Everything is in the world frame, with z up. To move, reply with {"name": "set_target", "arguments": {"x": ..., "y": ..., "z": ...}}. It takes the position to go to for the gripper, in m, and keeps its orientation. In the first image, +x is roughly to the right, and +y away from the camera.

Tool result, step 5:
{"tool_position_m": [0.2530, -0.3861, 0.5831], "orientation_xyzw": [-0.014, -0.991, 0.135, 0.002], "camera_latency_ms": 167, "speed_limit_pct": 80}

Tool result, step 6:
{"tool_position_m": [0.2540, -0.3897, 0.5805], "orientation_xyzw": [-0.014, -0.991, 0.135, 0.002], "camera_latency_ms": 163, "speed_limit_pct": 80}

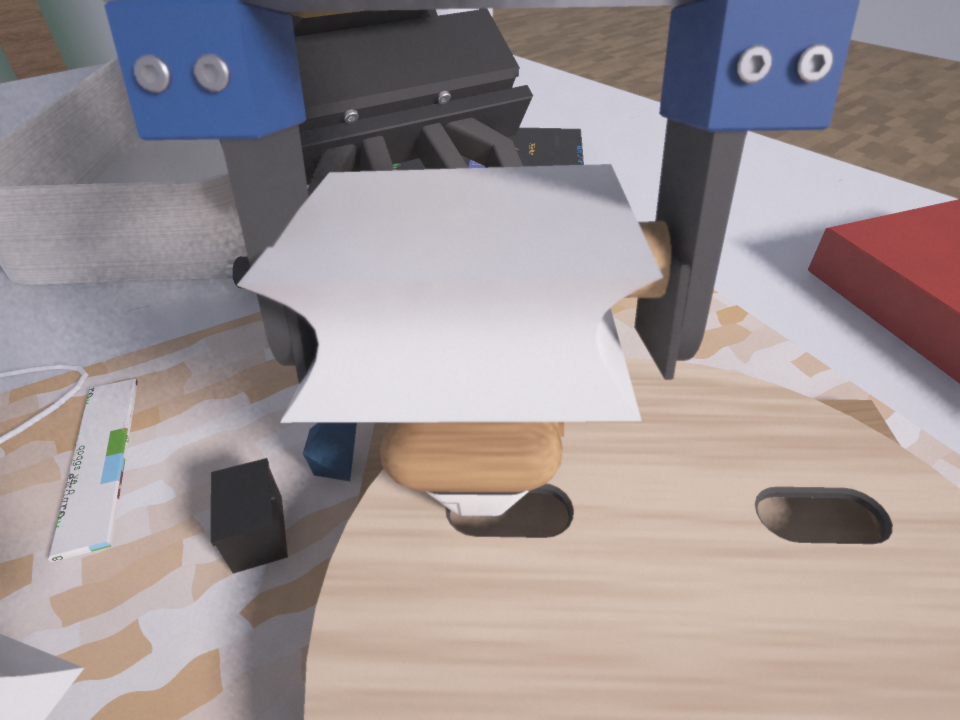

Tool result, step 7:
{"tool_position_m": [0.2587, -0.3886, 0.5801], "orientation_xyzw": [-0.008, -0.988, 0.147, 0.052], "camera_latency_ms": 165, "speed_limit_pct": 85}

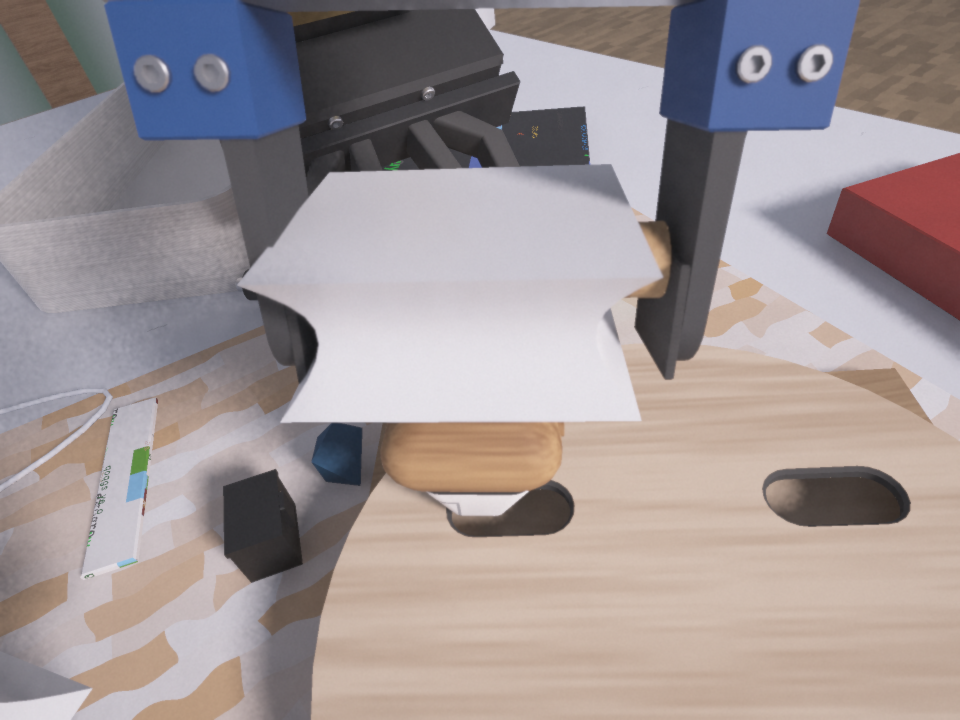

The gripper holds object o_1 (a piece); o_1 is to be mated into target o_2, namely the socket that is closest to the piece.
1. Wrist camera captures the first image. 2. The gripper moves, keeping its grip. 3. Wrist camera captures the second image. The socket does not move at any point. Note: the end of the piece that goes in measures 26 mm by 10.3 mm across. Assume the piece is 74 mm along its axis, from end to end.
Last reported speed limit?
85%
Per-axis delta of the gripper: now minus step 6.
[0.0047, 0.0011, -0.0004]
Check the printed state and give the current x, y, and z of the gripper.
[0.2587, -0.3886, 0.5801]
